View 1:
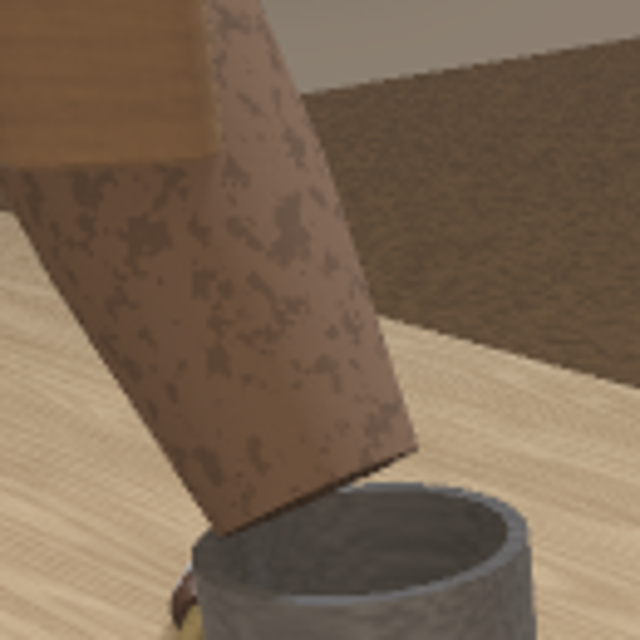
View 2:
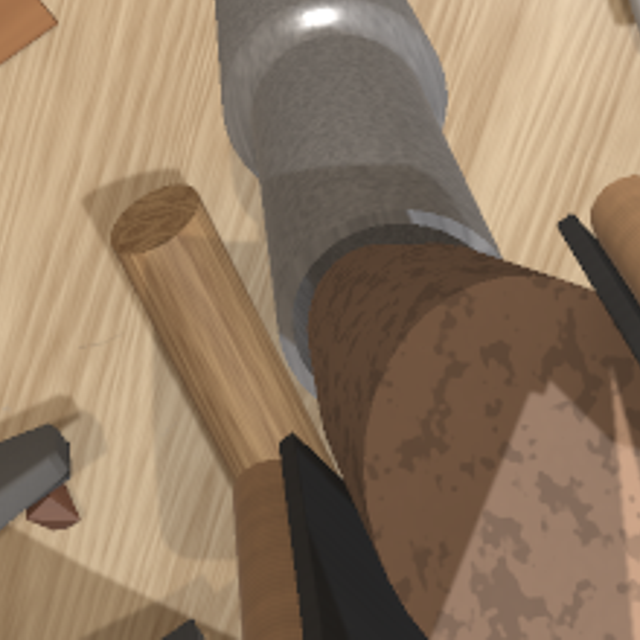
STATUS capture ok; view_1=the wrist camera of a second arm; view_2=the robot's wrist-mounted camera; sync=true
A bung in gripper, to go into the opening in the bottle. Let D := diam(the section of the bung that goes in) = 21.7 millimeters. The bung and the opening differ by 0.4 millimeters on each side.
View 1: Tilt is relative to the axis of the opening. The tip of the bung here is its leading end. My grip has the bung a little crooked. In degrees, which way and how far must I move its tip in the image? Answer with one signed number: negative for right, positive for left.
18°

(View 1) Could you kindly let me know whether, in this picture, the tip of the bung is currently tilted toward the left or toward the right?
The tip is tilted toward the right.

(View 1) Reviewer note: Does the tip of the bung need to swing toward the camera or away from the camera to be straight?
The tip needs to swing 21° away from the camera.

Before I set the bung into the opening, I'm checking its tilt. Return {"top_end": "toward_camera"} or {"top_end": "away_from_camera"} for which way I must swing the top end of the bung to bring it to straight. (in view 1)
{"top_end": "toward_camera"}

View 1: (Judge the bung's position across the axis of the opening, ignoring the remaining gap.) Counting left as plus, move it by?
-2.6 mm
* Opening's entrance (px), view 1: (361,539)
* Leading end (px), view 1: (319,493)
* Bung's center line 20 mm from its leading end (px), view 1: (195,232)
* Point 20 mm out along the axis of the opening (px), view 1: (326,268)
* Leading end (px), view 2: (387,332)
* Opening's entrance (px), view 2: (398,319)
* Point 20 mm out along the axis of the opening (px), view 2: (445,482)
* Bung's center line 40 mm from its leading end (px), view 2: (535,468)
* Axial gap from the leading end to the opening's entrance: 4.0 mm
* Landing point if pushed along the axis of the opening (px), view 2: (379,305)
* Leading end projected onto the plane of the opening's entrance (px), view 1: (326,544)
